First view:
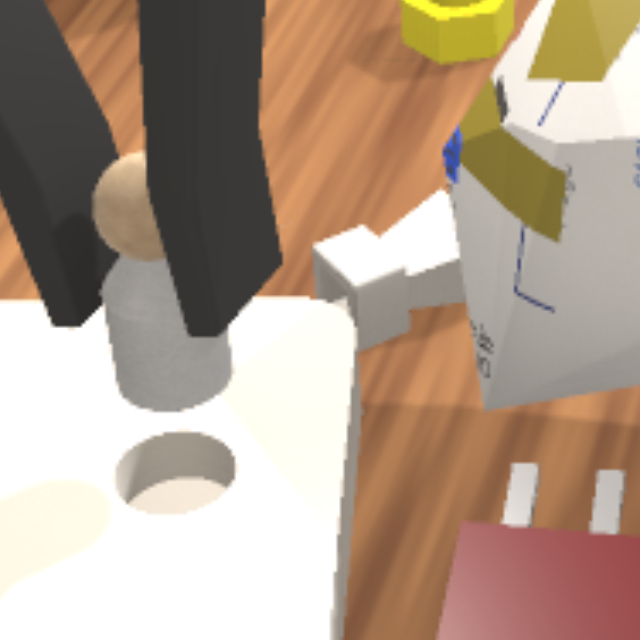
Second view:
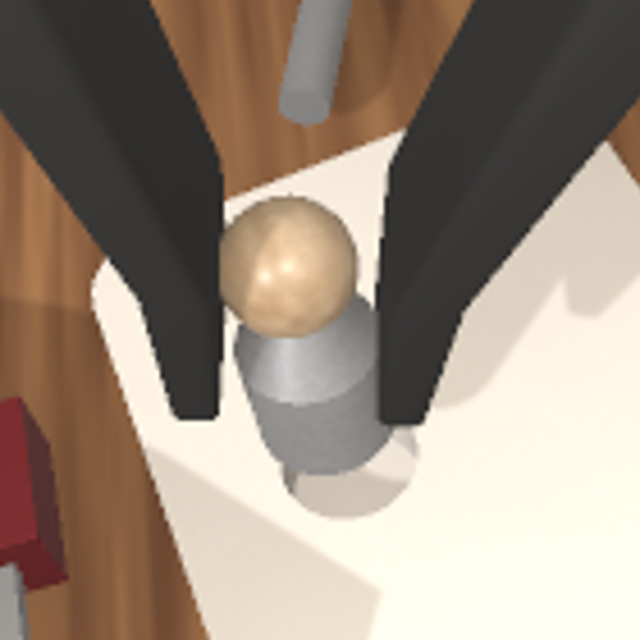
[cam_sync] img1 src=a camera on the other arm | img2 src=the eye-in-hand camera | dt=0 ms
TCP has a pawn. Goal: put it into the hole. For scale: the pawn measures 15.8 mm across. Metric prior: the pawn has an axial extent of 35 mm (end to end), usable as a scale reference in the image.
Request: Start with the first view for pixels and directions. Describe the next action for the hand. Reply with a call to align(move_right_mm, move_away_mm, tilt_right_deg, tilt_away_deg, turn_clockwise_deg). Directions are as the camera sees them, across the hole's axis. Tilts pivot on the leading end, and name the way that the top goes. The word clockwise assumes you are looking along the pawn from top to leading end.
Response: align(-1.8, -2.6, 1, -1, 0)
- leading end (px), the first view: (175, 376)
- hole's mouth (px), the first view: (174, 472)
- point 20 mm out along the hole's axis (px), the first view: (159, 358)
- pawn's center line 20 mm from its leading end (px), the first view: (156, 256)
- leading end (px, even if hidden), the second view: (328, 417)
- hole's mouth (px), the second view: (348, 457)
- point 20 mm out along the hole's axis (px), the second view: (320, 366)
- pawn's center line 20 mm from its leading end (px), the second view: (299, 314)
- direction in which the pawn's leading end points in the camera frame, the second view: [0.18, 0.59, 0.79]
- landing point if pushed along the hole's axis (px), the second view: (348, 480)
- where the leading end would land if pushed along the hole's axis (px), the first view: (186, 457)
